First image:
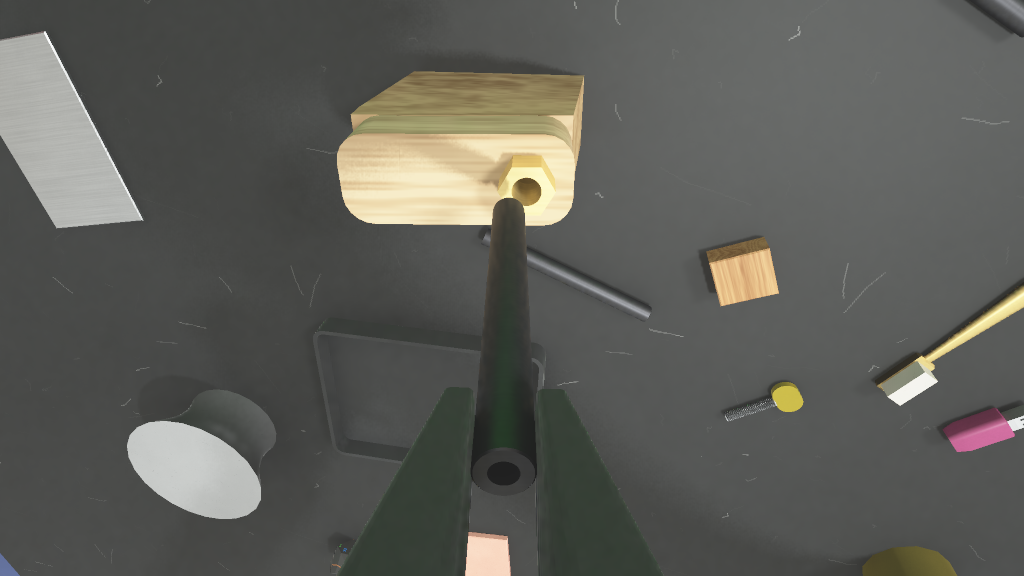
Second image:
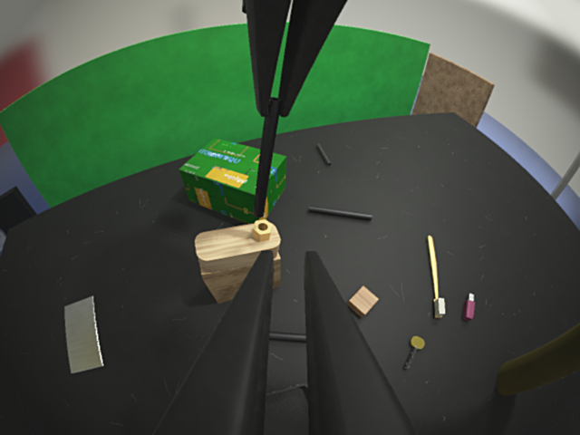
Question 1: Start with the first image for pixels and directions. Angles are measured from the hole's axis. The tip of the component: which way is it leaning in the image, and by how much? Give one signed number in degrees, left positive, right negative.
2°
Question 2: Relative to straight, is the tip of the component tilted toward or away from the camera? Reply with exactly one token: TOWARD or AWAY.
AWAY
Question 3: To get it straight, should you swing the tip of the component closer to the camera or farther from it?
closer
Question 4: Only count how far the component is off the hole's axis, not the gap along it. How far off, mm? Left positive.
4.7 mm
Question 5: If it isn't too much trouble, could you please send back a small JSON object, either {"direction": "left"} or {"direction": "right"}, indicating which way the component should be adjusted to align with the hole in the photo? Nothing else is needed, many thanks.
{"direction": "right"}
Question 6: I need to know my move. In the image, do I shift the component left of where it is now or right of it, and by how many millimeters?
Right of it, 4.7 mm
